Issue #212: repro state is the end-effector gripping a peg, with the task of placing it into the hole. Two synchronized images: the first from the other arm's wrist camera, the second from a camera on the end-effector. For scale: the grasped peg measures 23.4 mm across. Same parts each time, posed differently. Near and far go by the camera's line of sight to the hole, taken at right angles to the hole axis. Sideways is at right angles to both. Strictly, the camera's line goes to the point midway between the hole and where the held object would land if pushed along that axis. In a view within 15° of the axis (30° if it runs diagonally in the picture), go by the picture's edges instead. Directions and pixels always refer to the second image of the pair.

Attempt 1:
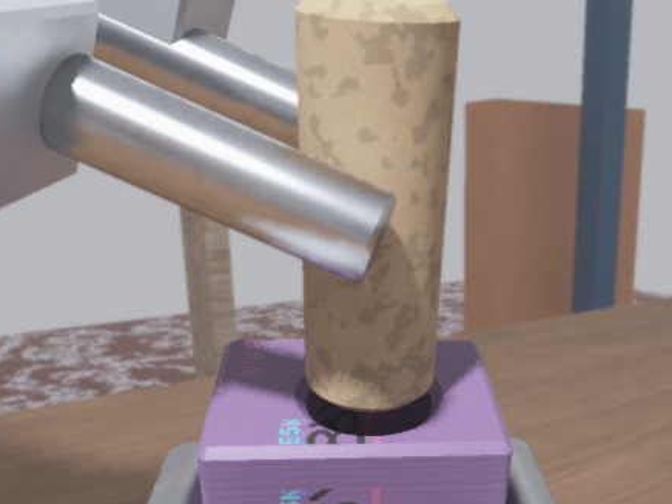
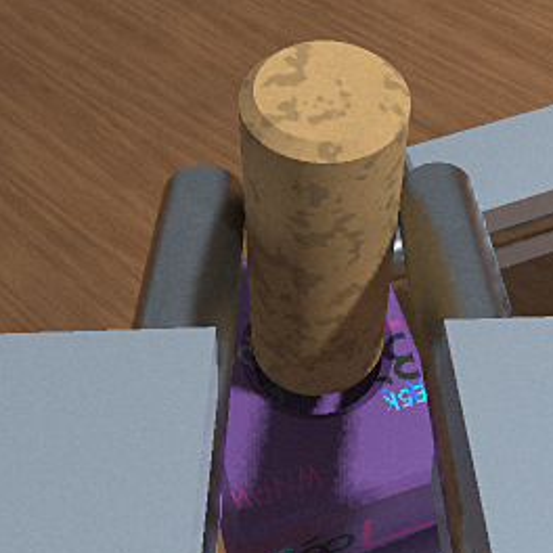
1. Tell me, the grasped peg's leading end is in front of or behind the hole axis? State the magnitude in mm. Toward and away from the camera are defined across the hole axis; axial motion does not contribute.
0.0 mm
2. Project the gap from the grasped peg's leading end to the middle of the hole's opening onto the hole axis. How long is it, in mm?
2.2 mm

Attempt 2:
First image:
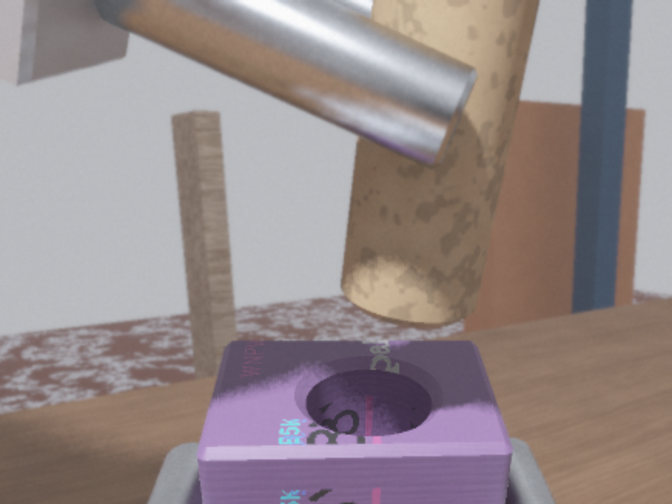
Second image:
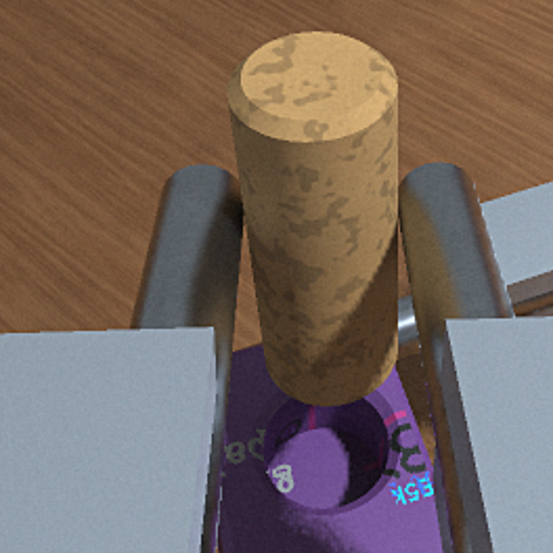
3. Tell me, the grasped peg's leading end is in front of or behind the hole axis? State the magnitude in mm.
6.4 mm behind
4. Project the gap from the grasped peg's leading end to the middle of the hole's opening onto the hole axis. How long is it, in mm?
19.4 mm

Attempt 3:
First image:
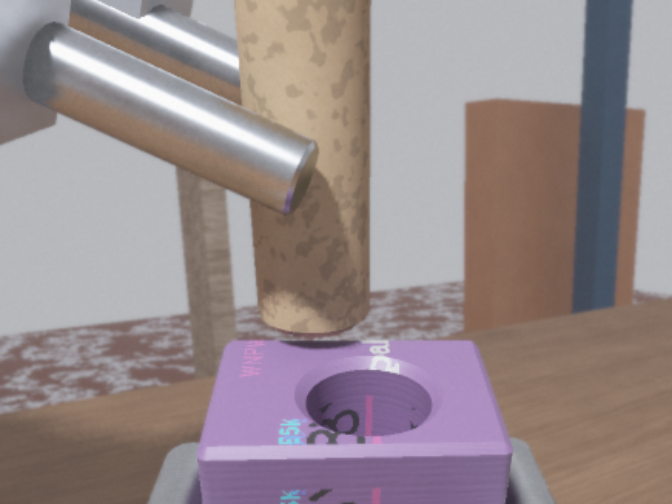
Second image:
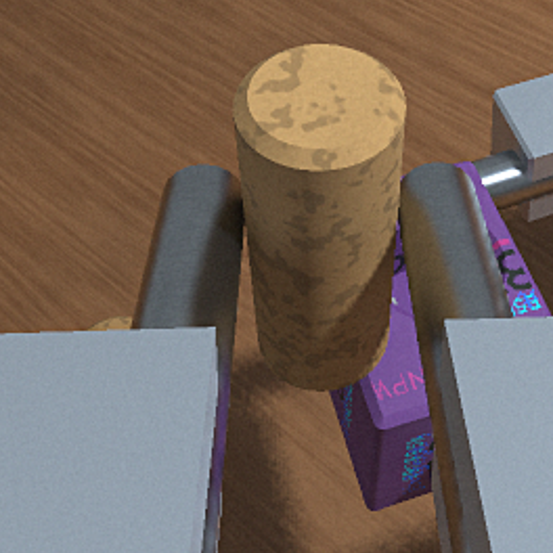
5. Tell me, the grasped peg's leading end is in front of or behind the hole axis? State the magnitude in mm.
20.1 mm in front
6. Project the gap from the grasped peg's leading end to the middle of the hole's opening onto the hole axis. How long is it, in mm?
2.6 mm

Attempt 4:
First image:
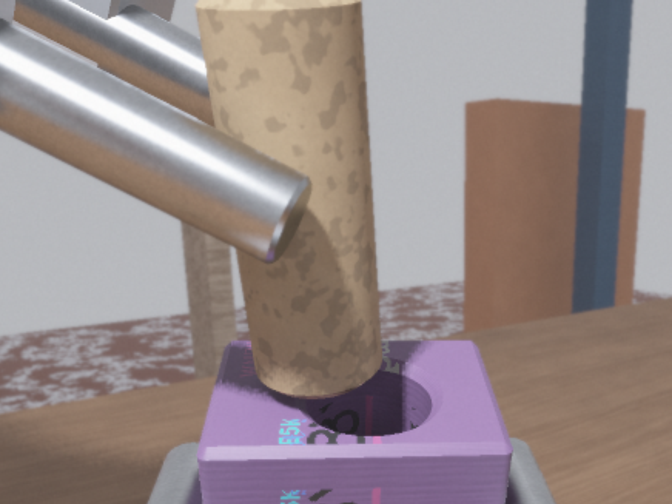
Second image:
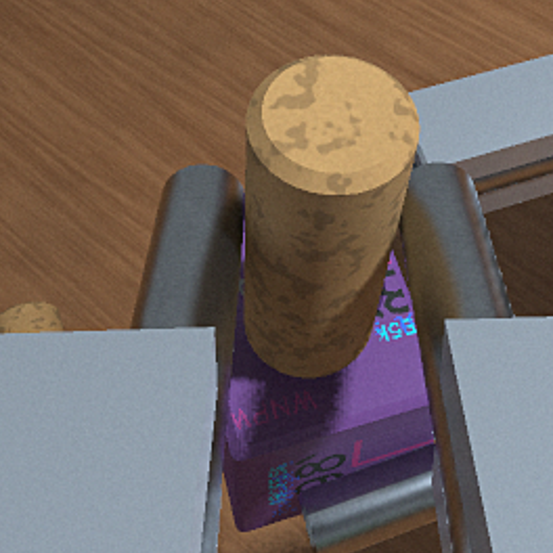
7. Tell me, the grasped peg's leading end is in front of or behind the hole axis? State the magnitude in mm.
9.7 mm in front
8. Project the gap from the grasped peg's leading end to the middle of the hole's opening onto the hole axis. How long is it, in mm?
2.9 mm

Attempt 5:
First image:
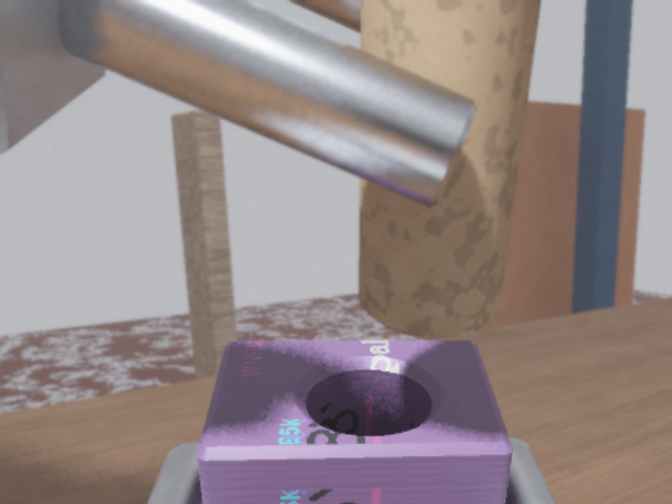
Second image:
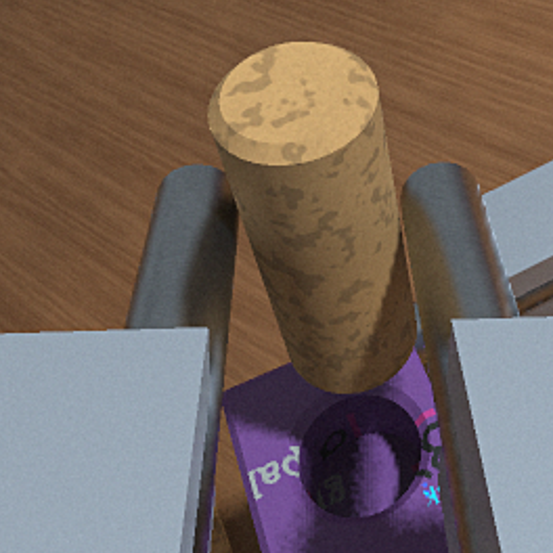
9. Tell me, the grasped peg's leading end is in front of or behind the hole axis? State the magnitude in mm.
9.1 mm behind
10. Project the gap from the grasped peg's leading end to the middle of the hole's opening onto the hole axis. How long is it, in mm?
20.7 mm
